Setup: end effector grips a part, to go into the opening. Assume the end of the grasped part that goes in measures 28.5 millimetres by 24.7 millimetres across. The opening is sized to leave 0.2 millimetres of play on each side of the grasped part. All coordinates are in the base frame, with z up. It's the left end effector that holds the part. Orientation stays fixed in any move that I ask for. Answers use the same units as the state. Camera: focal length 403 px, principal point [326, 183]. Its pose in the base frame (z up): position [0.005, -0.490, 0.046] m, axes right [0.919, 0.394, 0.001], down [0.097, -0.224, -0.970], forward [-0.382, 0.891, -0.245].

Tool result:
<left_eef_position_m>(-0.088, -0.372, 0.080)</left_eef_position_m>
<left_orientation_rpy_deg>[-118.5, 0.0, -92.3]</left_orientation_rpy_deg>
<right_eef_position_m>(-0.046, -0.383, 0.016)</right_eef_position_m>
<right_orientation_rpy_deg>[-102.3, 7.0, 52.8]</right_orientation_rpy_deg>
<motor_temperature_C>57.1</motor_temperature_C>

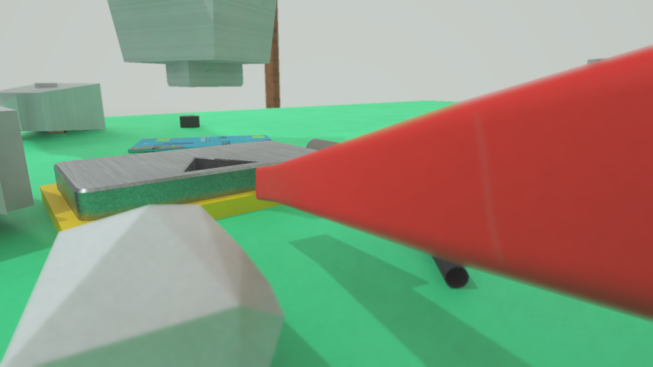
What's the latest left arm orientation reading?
[-118.5, 0.0, -92.3]
